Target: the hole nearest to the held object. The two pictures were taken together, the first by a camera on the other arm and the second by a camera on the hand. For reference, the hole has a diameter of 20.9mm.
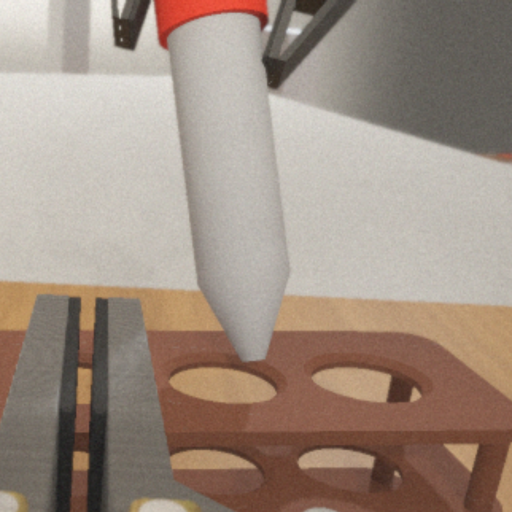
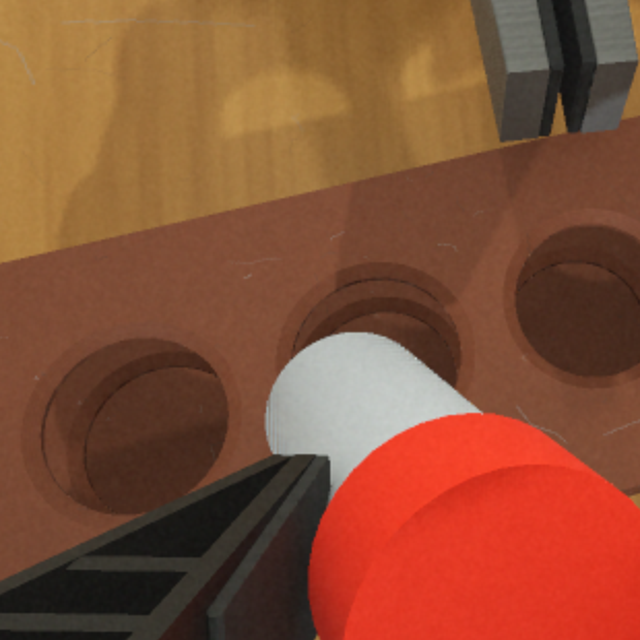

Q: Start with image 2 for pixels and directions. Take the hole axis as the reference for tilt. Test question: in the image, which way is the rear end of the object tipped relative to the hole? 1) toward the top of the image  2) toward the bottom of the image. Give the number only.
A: 2
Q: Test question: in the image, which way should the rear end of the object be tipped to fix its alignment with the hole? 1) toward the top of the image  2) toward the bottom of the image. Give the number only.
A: 1
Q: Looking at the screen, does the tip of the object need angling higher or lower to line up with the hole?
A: Lower
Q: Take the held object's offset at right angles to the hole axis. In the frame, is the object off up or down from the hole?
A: down
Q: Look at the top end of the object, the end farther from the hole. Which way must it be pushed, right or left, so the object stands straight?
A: Left
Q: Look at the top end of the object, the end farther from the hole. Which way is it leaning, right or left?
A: Right
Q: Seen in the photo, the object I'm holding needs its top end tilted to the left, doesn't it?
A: Yes
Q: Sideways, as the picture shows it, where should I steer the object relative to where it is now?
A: Further right
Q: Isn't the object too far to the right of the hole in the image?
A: No
